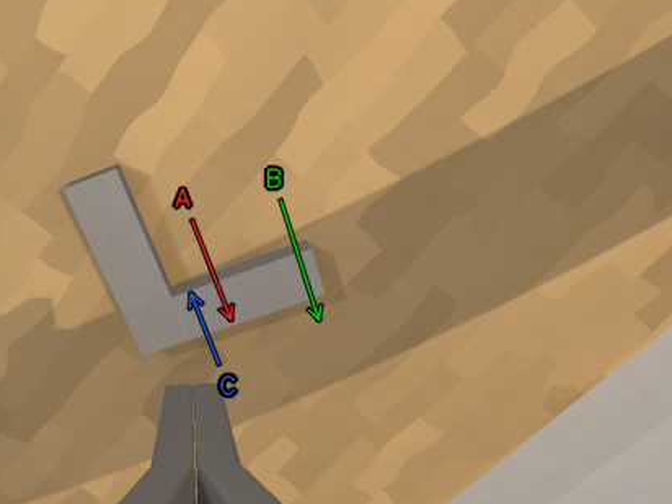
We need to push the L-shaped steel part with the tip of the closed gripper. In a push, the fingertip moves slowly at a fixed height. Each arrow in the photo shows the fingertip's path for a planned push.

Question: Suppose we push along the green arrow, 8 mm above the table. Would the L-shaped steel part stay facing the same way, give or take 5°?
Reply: No.
